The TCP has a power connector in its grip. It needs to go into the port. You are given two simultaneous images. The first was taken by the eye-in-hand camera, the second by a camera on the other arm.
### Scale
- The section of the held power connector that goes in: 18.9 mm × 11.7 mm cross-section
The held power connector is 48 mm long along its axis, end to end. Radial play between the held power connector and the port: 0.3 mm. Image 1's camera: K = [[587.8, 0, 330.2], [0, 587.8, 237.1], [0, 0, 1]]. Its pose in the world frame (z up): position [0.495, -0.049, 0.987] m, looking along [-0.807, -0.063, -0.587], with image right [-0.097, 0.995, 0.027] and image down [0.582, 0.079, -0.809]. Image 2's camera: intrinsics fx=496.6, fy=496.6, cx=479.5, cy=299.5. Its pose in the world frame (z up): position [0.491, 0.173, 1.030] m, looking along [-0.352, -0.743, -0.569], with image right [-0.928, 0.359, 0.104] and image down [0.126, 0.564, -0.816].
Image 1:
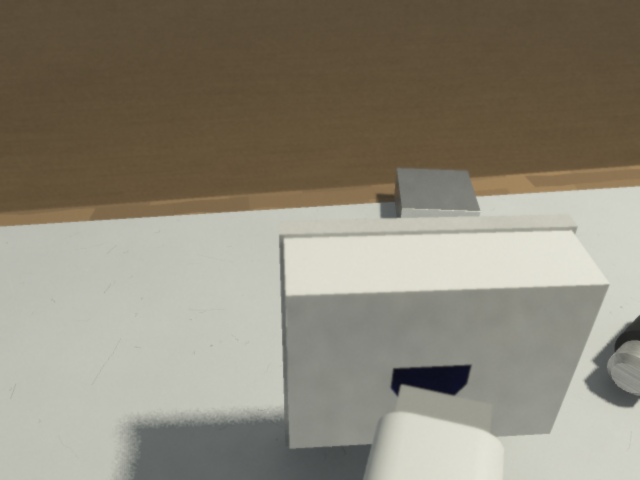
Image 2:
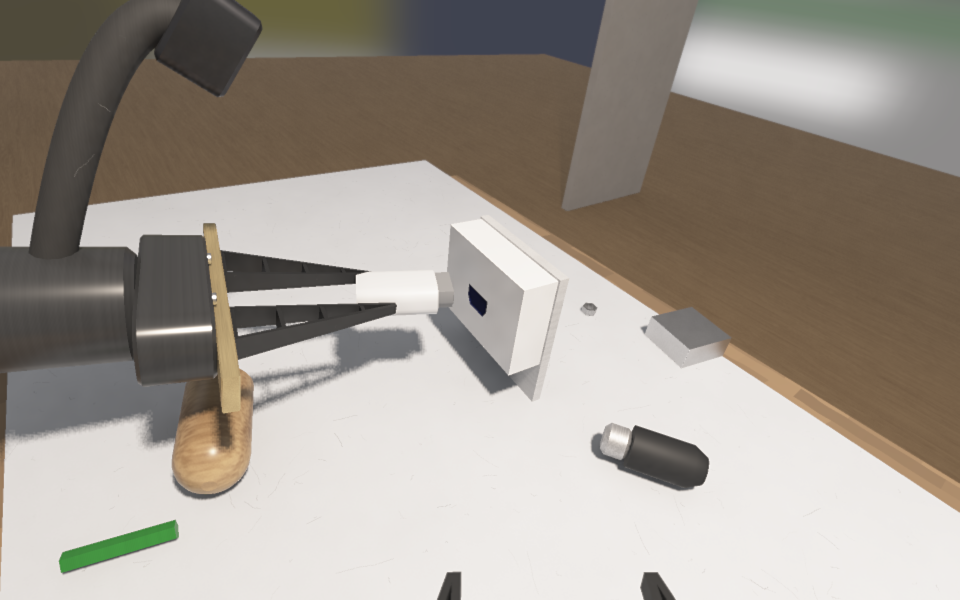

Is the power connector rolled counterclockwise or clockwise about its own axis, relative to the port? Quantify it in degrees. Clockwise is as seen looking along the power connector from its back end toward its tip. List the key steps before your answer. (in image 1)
Across its tip, its midline runs from [399, 401] to [487, 420]
Matched to the port, that would run from [399, 400] to [487, 421]
So it's rolled about 1° counterclockwise
Answer: counterclockwise, 1 degree

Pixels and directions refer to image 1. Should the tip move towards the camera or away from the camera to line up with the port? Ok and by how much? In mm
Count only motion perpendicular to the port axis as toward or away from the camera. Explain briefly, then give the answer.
Image 1: tip at [442, 410], port at [429, 382]
Image 2: tip at [451, 290], port at [477, 301]
Let g be the gap along the axis, d the offset away from image 1's camera, and s the offset to the right in image 1
s ≈ 1.2 mm
In image 1 it looks 6.3 mm out along the axis: 0.79 g + 0.62 d = 6.3
In image 2 it looks -9.0 mm across the axis (down is positive): 0.92 d + 0.39 s = -9.0
Solving: g = 16.1 mm, d = -10.3 mm
Answer: away, 10.3 mm

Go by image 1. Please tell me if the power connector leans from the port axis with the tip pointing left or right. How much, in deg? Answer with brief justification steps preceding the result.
Tip at [442, 410]
10 mm back along its center line: [436, 450]
If it were straight, that would be at [454, 451]
The difference has a component of 16.6 px left
At about 4.98 px/mm, that's 16.6 / 4.98 = 3.3 mm
Its back end leans asin(3.3 / 10) = 19° that way, so its tip points right
Answer: right, 19 degrees

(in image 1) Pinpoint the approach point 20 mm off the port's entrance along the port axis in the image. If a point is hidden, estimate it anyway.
[449, 454]

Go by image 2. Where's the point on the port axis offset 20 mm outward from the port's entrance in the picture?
[445, 310]

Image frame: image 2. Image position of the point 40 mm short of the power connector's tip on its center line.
[373, 293]

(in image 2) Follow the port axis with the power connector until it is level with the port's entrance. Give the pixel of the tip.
[477, 284]

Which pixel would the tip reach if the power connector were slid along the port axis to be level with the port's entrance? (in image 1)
[426, 354]
